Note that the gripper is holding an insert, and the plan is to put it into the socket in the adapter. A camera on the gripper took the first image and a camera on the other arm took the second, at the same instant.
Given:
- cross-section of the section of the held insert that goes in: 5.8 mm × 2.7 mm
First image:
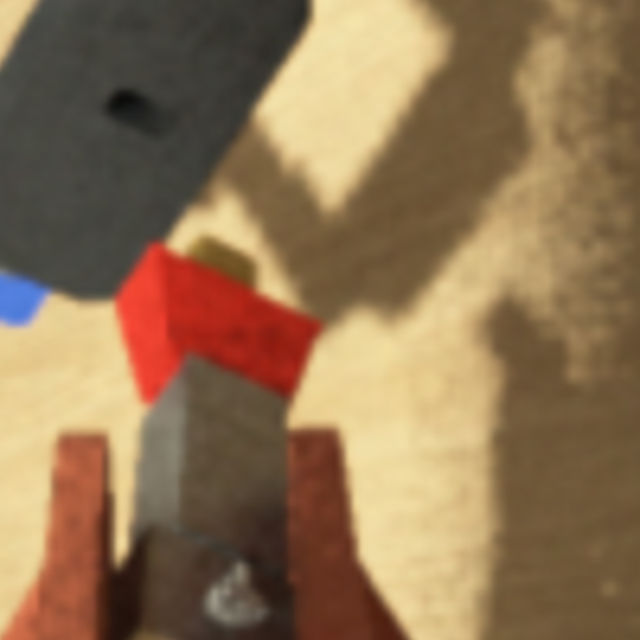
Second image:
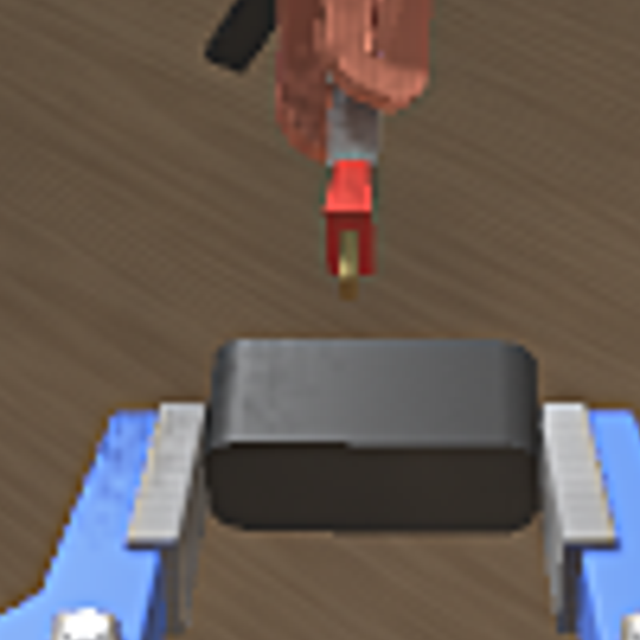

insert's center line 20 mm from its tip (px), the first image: (214, 411)
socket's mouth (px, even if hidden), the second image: (366, 391)
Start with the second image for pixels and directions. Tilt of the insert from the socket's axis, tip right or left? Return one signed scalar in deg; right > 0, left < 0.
0
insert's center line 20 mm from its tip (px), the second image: (352, 180)
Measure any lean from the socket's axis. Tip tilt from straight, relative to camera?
3° away from the camera.
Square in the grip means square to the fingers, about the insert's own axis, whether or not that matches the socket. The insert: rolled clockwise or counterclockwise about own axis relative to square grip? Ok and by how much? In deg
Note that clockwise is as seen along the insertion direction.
31° clockwise
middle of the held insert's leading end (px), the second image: (347, 288)
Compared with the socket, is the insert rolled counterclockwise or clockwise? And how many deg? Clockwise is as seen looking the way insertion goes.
0°
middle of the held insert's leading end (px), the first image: (222, 254)
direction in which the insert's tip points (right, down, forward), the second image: [-0.03, 0.85, -0.53]
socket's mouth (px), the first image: (141, 114)
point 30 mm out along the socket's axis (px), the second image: (372, 220)
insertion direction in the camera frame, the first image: [0.02, -0.48, 0.88]
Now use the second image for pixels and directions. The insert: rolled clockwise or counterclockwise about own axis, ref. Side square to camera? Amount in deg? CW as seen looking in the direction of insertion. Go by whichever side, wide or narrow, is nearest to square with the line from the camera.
Hard to tell from this view: probably between 32° clockwise and 23° counterclockwise. I'd look again from closer, or from another side.
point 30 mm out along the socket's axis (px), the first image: (136, 314)
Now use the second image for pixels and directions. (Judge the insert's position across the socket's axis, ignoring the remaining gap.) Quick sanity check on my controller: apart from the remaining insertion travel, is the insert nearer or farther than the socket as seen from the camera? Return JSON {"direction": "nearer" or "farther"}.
{"direction": "farther"}
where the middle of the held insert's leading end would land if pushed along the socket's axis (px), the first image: (215, 112)
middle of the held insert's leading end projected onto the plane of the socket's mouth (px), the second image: (341, 417)
